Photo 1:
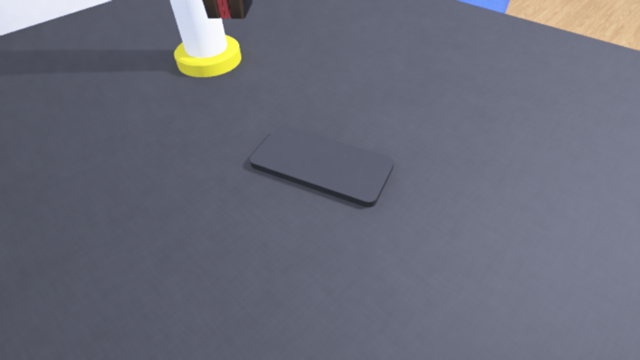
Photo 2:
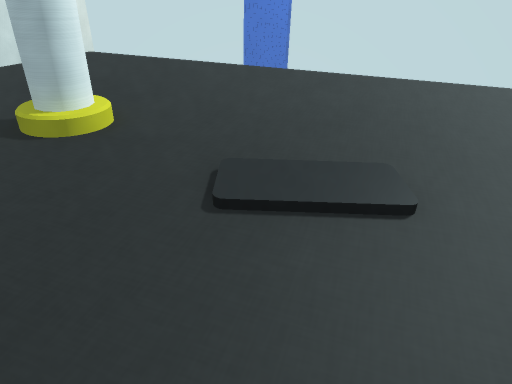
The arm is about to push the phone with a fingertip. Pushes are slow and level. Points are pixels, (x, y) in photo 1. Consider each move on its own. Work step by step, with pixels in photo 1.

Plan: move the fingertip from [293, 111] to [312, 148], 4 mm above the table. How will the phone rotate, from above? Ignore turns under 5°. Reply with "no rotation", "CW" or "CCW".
Center of mass: [321, 162]
Looking along the push, its line passes 1 mm right of the center of mass.
The fingertip meets that side 45° from head-on, so it slides along it, and the force ends up right of the center of mass.
That turns it counterclockwise.
Answer: CCW

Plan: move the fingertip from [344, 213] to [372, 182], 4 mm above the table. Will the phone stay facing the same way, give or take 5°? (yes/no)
Center of mass: [321, 162]
Looking along the push, its line passes 57 mm right of the center of mass.
Pushing on the right turns it counterclockwise.
Answer: no

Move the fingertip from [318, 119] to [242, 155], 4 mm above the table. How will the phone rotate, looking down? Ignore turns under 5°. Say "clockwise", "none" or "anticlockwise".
Center of mass: [321, 162]
Looking along the push, its line passes 60 mm right of the center of mass.
Pushing on the right turns it counterclockwise.
Answer: anticlockwise

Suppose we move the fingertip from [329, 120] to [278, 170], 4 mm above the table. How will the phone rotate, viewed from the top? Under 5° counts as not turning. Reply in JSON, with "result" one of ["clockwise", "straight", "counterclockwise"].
Center of mass: [321, 162]
Looking along the push, its line passes 31 mm right of the center of mass.
Pushing on the right turns it counterclockwise.
Answer: {"result": "counterclockwise"}

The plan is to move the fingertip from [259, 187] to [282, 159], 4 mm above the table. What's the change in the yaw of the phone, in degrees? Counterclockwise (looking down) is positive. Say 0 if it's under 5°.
Center of mass: [321, 162]
Looking along the push, its line passes 38 mm left of the center of mass.
Pushing on the left turns it clockwise.
Answer: -20

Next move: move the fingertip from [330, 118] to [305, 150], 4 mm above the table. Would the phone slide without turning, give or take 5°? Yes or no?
Center of mass: [321, 162]
Looking along the push, its line passes 23 mm right of the center of mass.
Pushing on the right turns it counterclockwise.
Answer: No
